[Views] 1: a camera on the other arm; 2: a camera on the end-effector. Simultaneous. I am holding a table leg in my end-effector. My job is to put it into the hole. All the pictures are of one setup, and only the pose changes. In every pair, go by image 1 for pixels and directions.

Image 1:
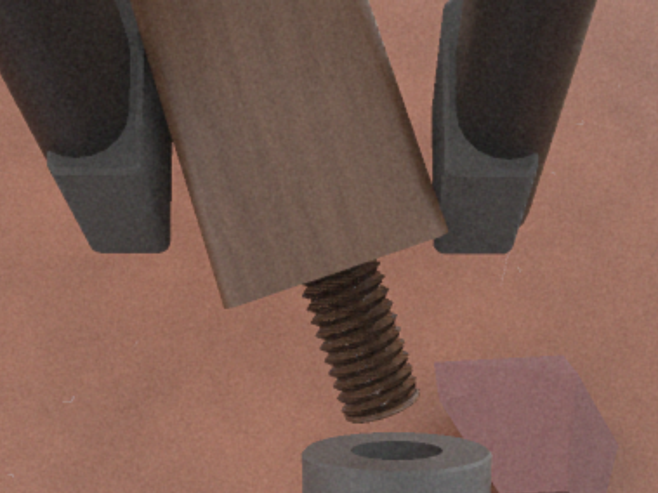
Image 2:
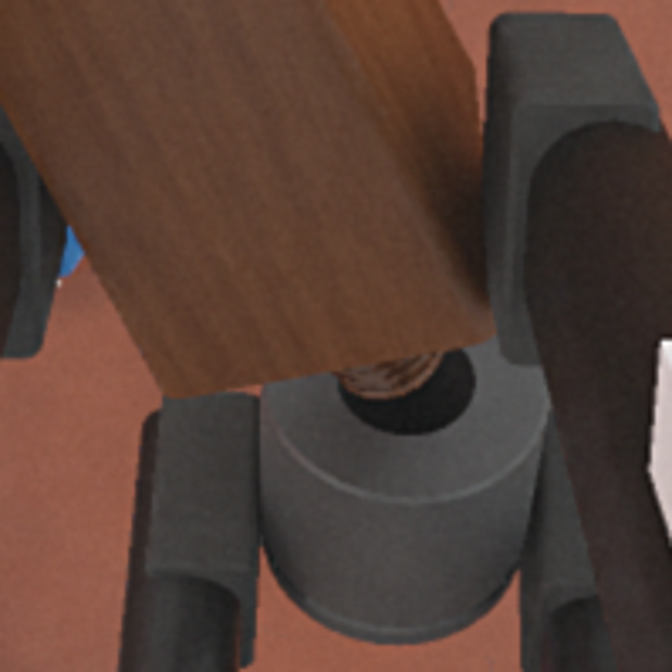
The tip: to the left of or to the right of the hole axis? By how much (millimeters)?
Left, 1.8 mm
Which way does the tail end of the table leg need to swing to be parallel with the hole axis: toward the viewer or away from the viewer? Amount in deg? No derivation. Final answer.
Away, 7°
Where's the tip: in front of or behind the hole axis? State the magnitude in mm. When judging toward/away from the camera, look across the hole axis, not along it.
In front, 0.8 mm
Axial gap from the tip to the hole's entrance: 5.4 mm

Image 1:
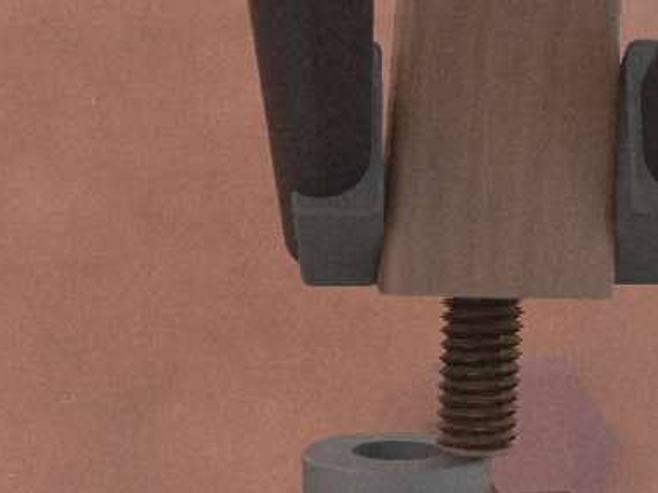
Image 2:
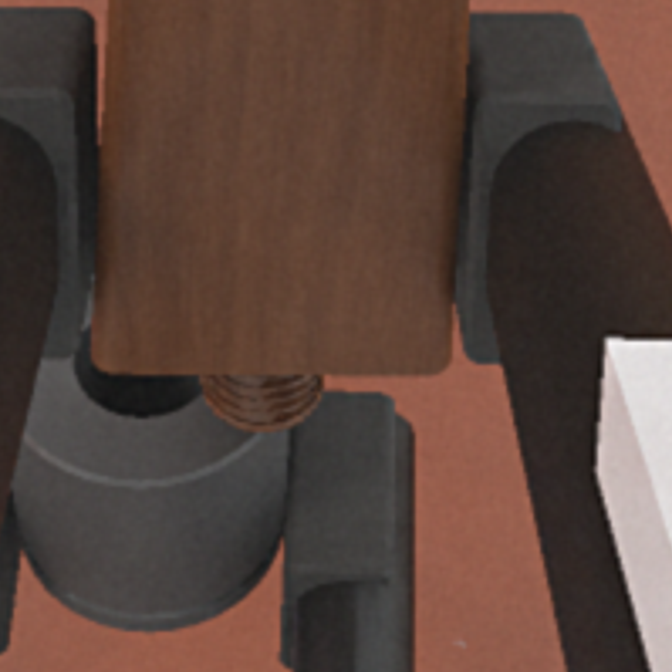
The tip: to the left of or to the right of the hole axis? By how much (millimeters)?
Right, 9.6 mm
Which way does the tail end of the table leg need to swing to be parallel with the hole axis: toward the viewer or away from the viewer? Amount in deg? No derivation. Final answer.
0°
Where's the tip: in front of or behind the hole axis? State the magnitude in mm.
In front, 2.0 mm
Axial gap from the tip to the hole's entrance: 0.7 mm

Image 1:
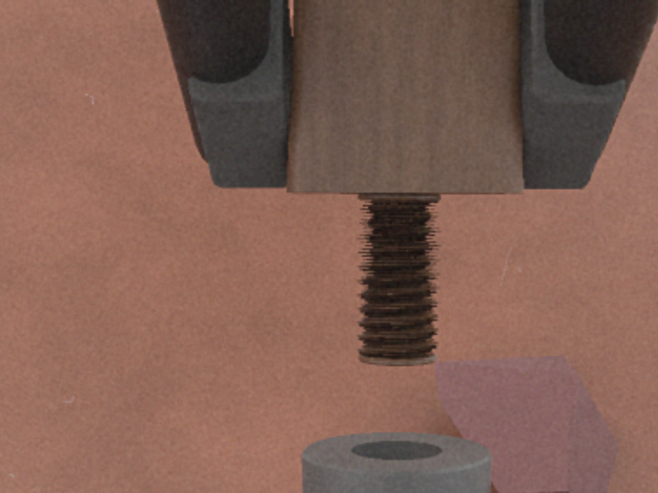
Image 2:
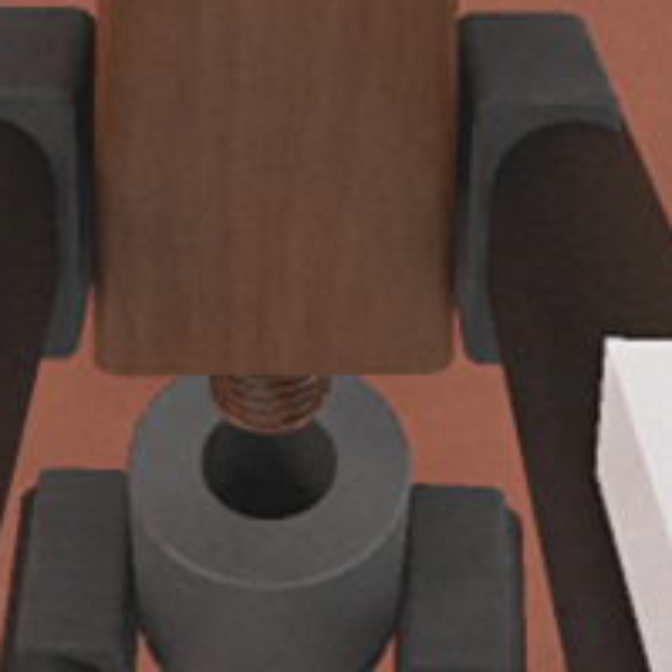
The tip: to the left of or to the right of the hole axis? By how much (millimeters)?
0.0 mm
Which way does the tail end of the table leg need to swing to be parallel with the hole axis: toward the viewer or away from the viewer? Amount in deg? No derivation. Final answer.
0°
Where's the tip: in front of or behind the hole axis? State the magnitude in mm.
0.0 mm
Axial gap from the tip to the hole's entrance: 10.9 mm
